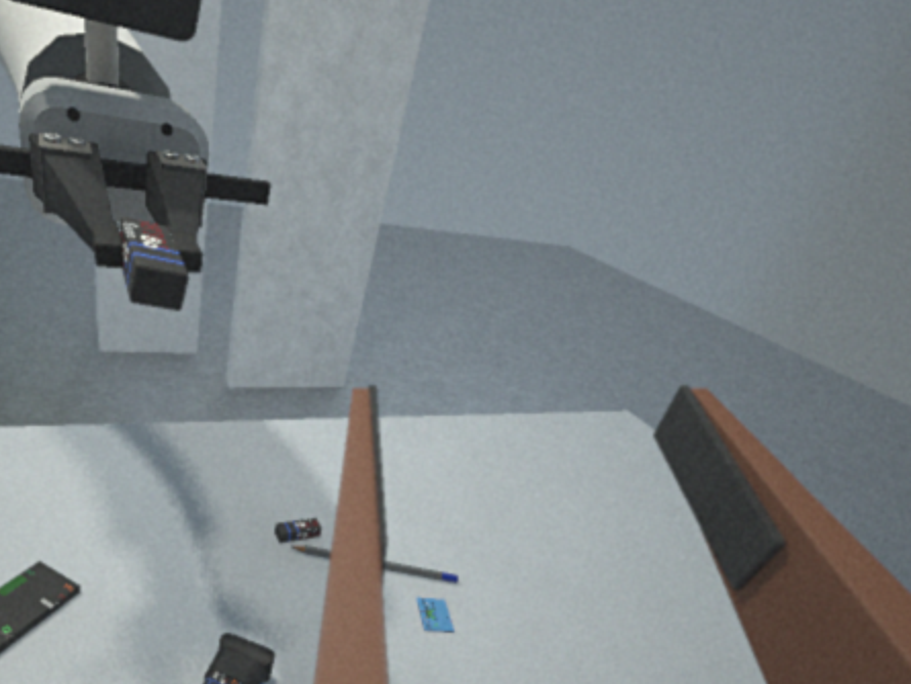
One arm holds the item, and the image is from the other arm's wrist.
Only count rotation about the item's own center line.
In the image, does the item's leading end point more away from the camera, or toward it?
toward

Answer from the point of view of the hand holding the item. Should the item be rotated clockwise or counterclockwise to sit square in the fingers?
clockwise
